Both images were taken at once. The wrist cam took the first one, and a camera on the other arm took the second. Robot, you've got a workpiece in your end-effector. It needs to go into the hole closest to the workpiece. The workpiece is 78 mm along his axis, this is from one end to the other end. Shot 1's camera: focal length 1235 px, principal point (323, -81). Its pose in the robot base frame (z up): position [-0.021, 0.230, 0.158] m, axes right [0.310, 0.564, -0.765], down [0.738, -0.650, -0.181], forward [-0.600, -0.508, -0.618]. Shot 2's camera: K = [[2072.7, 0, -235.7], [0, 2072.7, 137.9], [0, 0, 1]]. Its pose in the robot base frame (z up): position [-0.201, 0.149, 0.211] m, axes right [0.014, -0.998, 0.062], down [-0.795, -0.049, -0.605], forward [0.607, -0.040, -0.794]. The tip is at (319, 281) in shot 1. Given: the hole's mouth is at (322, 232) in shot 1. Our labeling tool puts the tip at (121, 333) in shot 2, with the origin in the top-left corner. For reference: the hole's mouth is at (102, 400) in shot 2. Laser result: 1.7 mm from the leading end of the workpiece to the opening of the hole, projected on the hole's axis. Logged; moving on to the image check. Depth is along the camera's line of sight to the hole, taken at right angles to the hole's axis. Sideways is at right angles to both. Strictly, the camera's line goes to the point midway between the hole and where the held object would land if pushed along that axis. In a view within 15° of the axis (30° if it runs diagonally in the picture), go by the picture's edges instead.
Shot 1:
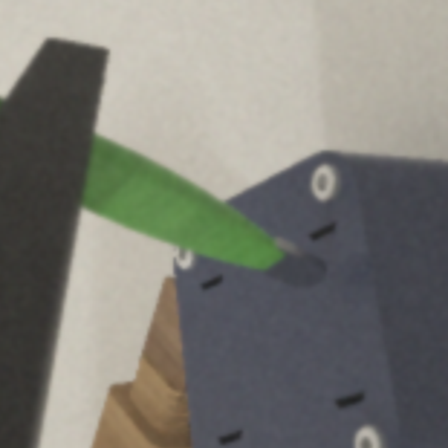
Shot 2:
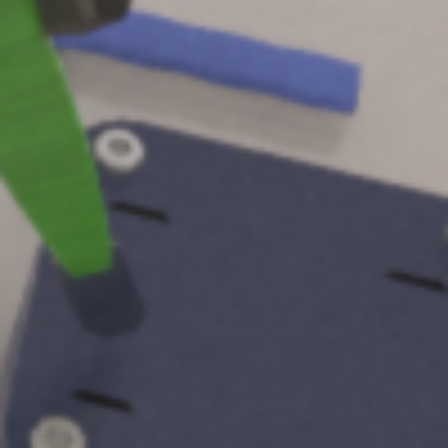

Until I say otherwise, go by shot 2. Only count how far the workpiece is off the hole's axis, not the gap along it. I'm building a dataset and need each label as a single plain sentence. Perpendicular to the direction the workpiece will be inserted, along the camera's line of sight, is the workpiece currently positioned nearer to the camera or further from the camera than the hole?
It is positioned further from the camera.
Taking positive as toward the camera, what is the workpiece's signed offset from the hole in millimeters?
-7.1 mm
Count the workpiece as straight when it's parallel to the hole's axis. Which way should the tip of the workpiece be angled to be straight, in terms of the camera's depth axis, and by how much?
Toward the camera, 11°
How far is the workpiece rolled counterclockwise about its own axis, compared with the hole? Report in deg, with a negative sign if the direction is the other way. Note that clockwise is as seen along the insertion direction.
20
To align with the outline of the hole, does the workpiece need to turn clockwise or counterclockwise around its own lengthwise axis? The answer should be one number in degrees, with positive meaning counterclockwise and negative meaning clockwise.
-20
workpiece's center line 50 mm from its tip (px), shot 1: (109, 179)
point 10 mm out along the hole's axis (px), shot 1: (269, 230)
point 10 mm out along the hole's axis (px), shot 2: (122, 347)
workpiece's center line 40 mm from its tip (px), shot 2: (21, 110)
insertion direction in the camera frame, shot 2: [-0.06, 0.60, 0.79]
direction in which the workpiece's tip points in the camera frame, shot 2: [0.34, 0.54, 0.76]
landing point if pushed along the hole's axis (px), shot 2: (118, 342)
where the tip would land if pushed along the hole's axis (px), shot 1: (328, 281)
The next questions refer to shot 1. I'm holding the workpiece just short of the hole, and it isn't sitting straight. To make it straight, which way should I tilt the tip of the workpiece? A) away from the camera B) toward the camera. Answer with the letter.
B
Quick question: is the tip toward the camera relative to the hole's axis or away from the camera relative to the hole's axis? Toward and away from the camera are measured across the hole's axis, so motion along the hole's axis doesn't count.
toward
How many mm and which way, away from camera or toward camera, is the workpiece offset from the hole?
1.5 mm toward the camera.
